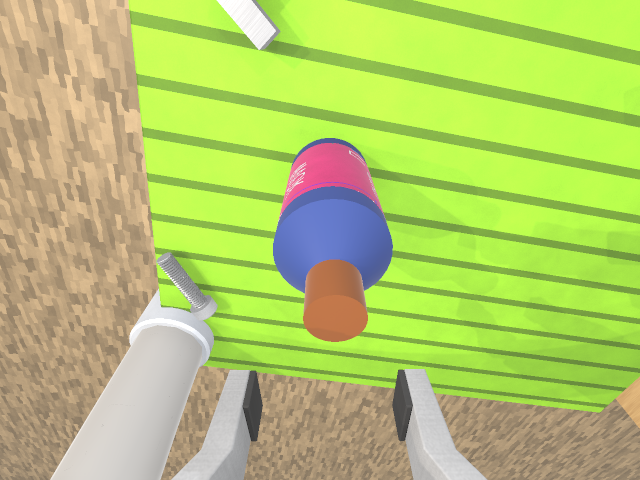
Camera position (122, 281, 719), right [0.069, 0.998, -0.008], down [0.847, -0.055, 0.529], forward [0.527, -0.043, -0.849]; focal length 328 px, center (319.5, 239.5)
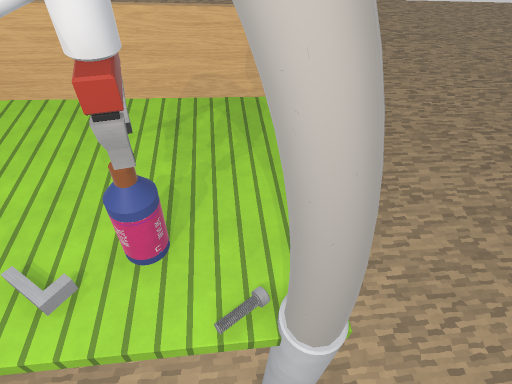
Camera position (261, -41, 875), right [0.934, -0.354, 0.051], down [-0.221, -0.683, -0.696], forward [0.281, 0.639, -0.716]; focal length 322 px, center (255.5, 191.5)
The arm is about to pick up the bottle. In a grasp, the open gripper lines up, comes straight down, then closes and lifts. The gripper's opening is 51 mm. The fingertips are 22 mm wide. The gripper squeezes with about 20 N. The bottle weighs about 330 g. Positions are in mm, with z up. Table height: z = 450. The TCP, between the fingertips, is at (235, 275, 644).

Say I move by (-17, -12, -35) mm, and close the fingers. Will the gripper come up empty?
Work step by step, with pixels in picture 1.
Open fingertips: (238, 292) and (353, 291)
Their height above the table: 158 mm
Way in: a finger hits the bottle at (357, 300).
Answer: Yes.

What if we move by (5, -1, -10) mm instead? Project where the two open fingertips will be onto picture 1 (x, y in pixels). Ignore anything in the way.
(264, 372) and (388, 372)

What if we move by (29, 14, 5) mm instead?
(303, 439) and (427, 439)
